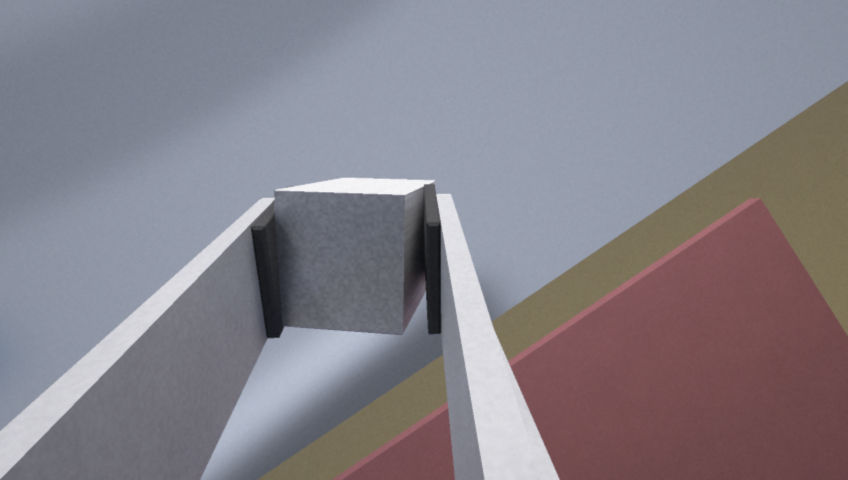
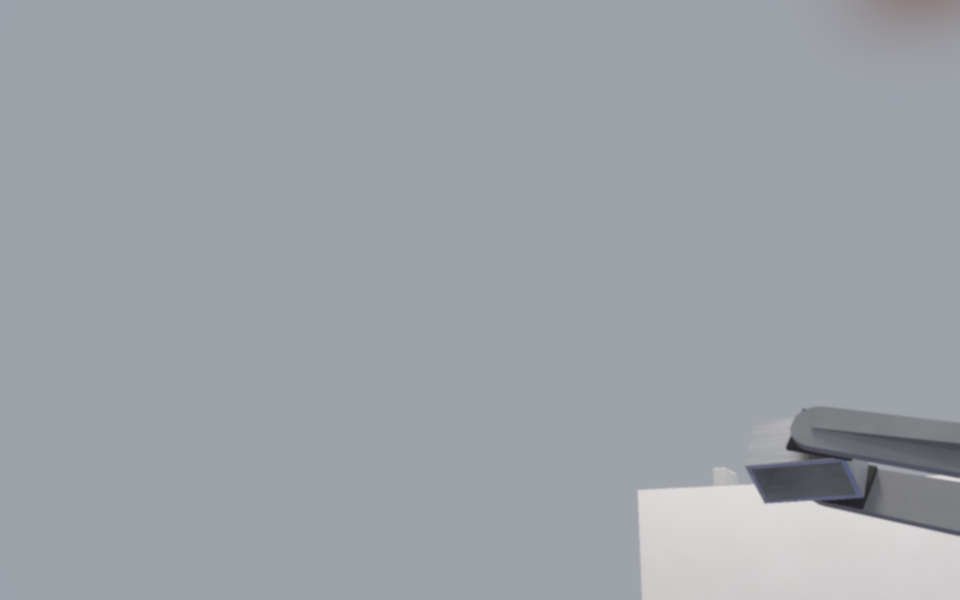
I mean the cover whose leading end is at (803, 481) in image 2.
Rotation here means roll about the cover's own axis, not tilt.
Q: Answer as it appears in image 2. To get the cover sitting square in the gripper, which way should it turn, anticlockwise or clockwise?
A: Clockwise
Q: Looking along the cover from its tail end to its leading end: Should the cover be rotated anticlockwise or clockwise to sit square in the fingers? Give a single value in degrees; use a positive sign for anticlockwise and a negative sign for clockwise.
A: 9
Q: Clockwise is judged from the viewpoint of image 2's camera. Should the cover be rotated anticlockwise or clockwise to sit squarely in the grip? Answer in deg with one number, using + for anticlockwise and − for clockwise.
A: -9
